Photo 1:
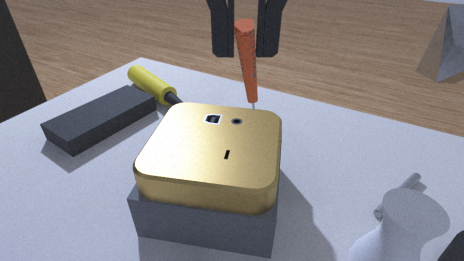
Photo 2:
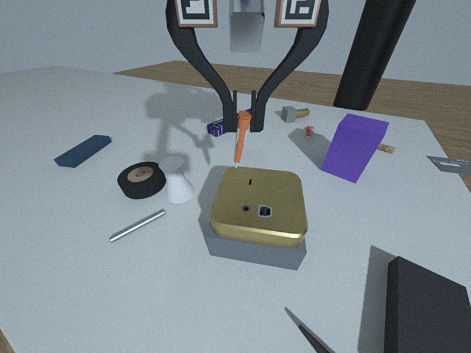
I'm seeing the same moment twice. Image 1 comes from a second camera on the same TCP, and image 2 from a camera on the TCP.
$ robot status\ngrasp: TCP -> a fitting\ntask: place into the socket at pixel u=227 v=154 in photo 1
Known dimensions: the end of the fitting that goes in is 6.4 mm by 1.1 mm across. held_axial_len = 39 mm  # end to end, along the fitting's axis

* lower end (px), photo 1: [253, 106]
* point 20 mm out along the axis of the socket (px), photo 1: [226, 121]
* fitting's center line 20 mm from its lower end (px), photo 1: [249, 68]
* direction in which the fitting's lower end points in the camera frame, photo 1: [0.14, 0.75, 0.64]
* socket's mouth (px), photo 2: [250, 181]
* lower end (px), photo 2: [235, 165]
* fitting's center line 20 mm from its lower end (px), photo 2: [240, 141]
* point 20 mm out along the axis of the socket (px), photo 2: [251, 163]
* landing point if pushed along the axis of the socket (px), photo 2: [236, 187]
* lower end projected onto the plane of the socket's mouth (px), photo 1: [251, 145]
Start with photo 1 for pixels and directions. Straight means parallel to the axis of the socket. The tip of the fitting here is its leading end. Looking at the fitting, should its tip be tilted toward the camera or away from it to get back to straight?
toward
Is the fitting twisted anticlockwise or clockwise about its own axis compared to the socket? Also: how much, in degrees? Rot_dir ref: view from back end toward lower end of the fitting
Can't tell exactly from this view: somewhere between 3° anticlockwise and 31° anticlockwise. A closer look or another angle would help.
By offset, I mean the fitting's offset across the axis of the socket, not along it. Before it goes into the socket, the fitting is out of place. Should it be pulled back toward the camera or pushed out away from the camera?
Pulled back
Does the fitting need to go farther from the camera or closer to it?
Closer to the camera, by 8 mm.
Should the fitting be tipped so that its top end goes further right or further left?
right
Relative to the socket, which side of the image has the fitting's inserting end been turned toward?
Right
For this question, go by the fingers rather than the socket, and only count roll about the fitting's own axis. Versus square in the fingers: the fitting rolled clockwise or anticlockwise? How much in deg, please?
Hard to tell from this view: somewhere between 4° clockwise and 24° anticlockwise. I'd look again from closer, or from another side.
